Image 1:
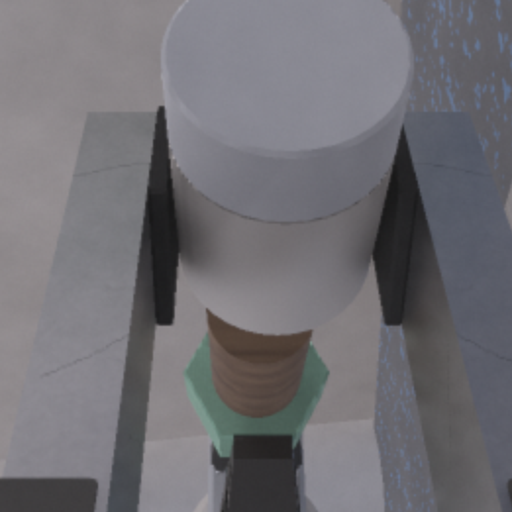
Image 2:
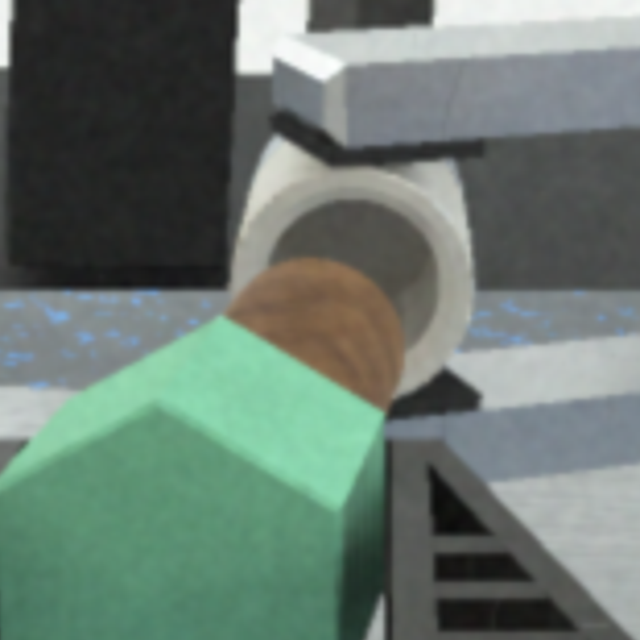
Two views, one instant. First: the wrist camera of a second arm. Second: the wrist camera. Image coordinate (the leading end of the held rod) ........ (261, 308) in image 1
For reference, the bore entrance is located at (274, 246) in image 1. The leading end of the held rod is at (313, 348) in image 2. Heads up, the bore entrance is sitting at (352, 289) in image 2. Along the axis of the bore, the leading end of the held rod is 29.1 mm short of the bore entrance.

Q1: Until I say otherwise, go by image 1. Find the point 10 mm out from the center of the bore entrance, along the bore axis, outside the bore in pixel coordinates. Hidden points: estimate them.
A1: (272, 277)

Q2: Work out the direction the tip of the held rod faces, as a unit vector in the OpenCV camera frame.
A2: [0.00, -0.49, -0.87]

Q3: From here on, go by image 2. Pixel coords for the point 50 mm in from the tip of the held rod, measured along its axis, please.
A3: (213, 517)

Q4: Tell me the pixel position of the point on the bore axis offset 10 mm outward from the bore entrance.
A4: (350, 312)

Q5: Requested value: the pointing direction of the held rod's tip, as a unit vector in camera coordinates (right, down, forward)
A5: [0.14, -0.30, 0.94]

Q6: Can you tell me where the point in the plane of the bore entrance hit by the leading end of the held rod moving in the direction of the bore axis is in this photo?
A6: (321, 277)

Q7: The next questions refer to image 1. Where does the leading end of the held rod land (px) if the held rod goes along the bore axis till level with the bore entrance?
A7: (265, 225)

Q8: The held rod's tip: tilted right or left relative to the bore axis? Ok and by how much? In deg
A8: right, 1 degree

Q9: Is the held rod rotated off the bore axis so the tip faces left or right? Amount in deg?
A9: right, 1 degree

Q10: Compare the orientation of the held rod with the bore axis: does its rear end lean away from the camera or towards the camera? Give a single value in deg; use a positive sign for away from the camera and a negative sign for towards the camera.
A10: +8

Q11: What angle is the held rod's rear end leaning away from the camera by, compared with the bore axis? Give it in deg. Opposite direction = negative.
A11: +8

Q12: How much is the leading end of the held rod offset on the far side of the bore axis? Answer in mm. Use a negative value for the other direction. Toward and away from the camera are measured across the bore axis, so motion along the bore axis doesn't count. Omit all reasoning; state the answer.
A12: +3

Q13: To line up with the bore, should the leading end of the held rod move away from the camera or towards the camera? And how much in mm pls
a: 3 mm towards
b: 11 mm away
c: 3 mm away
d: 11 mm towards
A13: a
